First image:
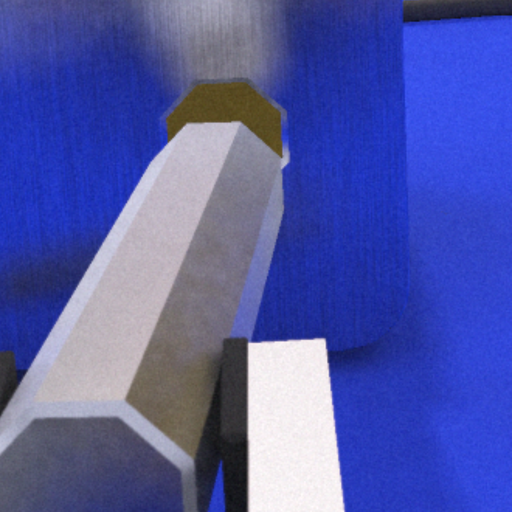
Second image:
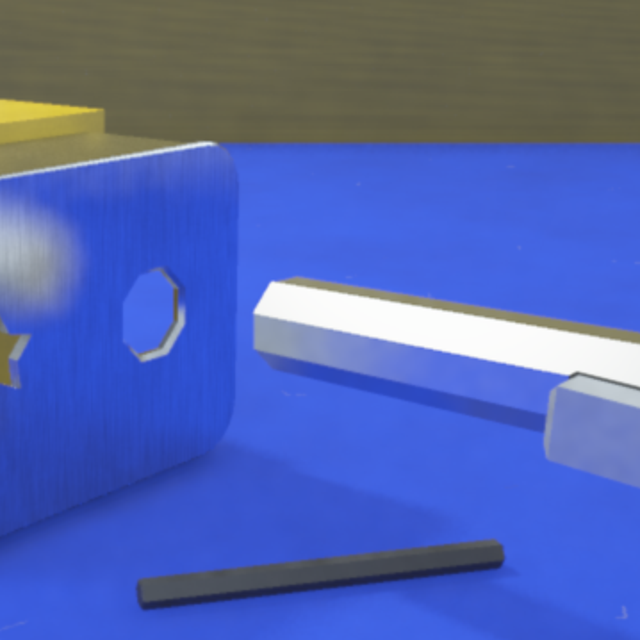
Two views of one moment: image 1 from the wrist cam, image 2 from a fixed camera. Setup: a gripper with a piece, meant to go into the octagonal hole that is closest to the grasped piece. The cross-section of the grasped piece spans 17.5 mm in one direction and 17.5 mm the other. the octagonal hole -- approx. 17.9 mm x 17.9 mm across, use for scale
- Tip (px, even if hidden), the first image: (218, 183)
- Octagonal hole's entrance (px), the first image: (224, 139)
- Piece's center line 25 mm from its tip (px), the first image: (194, 242)
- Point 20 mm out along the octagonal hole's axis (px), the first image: (222, 180)
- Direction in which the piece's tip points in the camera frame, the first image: [0.05, -0.23, 0.97]
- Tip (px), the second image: (281, 322)
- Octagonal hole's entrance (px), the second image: (154, 313)
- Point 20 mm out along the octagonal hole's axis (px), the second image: (226, 330)
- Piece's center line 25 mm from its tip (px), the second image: (382, 342)
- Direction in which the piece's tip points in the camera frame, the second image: [-0.64, -0.17, 0.75]
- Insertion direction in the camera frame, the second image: [-0.71, -0.19, 0.68]
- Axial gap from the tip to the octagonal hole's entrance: 34 mm
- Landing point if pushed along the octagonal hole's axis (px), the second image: (154, 294)
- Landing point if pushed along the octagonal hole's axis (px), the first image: (222, 113)
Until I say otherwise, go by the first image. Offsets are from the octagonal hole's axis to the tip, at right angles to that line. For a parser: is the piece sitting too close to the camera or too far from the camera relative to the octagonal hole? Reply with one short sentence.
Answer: It is too close to the camera.
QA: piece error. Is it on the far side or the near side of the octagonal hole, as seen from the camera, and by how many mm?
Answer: Near side, 4 mm
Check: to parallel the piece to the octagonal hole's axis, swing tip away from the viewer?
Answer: No
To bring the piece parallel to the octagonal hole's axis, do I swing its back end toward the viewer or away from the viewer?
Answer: Away
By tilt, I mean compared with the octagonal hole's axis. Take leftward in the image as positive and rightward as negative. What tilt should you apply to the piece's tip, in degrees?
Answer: 6°
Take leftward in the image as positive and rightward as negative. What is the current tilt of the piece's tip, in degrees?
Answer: -6°
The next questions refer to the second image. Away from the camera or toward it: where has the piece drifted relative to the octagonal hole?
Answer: Toward it
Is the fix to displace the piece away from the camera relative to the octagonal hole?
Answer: Yes
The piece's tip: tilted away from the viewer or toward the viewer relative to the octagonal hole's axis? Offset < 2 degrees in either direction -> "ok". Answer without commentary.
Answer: Away
